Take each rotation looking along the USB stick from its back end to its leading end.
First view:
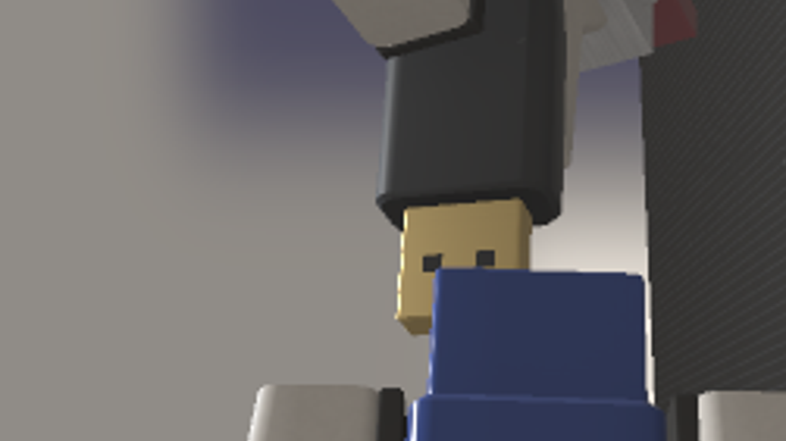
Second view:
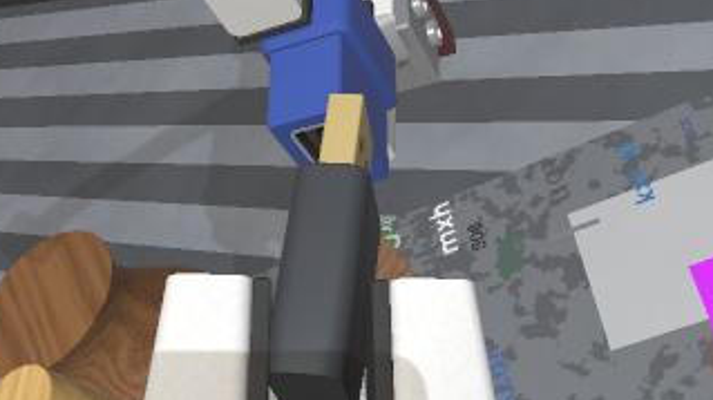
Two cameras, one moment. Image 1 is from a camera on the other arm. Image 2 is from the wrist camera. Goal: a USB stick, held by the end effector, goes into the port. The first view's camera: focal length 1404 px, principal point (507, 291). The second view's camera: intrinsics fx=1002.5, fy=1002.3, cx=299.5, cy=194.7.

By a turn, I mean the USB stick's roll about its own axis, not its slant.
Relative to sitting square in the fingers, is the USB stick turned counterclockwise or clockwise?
counterclockwise
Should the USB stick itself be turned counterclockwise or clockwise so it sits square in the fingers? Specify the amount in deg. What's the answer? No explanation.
clockwise, 11°
